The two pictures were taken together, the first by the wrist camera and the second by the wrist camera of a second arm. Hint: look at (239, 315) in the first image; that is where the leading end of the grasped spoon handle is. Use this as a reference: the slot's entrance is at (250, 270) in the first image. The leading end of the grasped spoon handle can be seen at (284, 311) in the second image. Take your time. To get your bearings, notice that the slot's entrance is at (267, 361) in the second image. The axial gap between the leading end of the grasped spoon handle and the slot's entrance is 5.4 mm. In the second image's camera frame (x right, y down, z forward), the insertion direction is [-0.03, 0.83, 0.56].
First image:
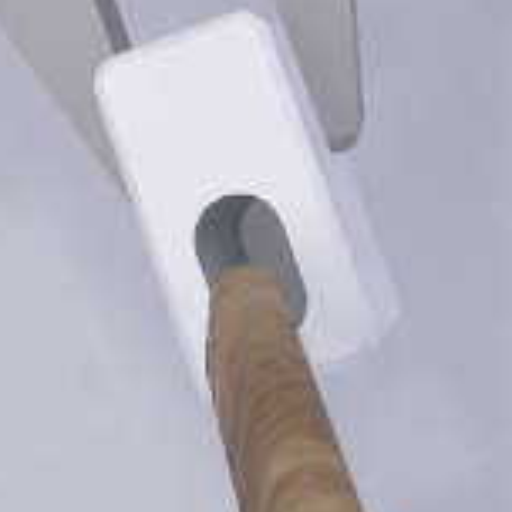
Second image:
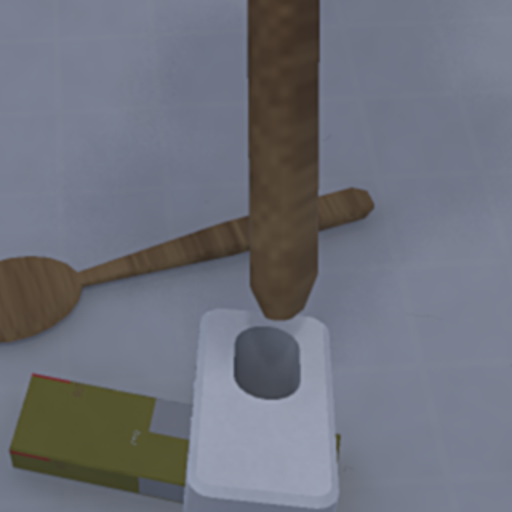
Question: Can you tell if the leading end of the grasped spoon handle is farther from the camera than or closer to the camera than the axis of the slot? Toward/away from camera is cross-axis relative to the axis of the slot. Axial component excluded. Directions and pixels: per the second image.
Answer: farther
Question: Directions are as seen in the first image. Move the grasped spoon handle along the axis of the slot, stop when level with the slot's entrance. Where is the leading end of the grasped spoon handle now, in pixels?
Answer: (246, 311)
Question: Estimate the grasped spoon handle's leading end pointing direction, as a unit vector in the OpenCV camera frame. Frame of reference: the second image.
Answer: [0.04, 0.97, 0.25]
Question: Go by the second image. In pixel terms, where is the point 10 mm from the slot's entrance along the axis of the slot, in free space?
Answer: (276, 295)
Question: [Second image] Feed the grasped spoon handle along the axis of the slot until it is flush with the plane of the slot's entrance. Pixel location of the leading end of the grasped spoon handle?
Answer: (279, 345)
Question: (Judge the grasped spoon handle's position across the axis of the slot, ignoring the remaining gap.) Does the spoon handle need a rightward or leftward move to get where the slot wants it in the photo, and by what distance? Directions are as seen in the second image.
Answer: Leftward, 1.2 mm
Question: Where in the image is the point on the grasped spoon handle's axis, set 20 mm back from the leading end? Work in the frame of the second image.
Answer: (284, 146)
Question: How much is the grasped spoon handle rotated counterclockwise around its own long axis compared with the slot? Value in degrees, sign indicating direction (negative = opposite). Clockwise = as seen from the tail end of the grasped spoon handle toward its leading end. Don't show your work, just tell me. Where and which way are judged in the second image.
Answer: -24.3
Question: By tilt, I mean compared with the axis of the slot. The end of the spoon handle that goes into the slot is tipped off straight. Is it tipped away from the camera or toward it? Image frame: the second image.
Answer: toward
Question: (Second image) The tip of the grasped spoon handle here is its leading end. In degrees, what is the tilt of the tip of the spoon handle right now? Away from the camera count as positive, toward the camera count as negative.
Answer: -18.5°
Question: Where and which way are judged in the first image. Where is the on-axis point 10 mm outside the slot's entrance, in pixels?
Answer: (236, 274)
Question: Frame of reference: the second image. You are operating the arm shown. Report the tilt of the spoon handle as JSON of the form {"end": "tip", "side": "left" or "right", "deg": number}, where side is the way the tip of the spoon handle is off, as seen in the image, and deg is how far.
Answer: {"end": "tip", "side": "right", "deg": 7.8}
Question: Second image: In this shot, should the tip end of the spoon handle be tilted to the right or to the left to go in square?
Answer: It should be tilted to the left.
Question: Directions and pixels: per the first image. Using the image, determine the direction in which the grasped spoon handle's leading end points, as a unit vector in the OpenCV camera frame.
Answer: [-0.04, -0.13, 0.99]
